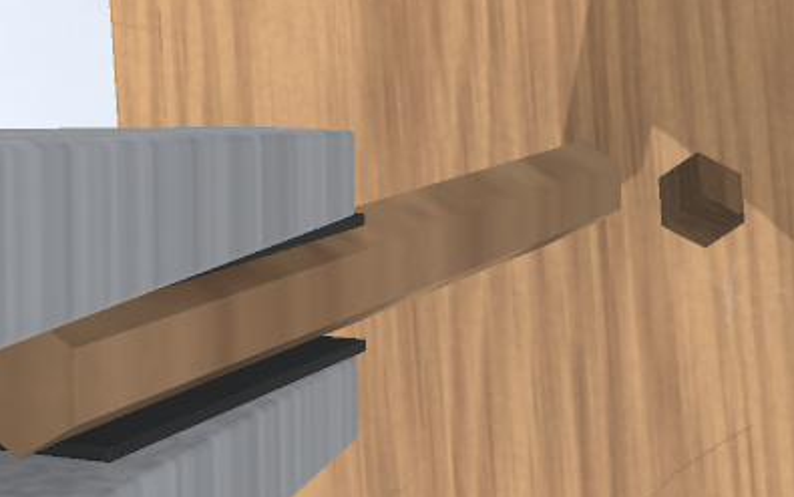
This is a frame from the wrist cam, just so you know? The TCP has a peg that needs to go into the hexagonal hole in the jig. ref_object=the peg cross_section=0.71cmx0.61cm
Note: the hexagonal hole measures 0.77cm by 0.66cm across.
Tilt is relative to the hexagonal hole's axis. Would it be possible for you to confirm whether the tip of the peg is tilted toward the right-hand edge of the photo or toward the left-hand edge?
It is tilted toward the right-hand edge.
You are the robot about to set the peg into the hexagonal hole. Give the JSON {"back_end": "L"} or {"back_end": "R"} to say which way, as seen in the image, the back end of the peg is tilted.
{"back_end": "L"}
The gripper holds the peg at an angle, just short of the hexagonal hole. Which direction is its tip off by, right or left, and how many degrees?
Right, 10 degrees
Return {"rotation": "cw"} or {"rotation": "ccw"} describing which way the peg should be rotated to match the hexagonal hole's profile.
{"rotation": "ccw"}
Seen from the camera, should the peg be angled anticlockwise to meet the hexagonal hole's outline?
Yes
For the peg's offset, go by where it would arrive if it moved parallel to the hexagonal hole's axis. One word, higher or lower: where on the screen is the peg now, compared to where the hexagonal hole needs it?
higher
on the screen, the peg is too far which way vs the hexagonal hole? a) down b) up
b
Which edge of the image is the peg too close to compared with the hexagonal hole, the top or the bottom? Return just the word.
top
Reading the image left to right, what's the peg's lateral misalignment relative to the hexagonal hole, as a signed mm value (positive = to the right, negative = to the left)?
-8.9 mm
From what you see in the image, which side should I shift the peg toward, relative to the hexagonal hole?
The right
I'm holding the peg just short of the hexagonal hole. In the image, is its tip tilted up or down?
Up
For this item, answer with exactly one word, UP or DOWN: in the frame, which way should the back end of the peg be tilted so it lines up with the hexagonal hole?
UP
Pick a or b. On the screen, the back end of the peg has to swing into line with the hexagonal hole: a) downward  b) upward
b
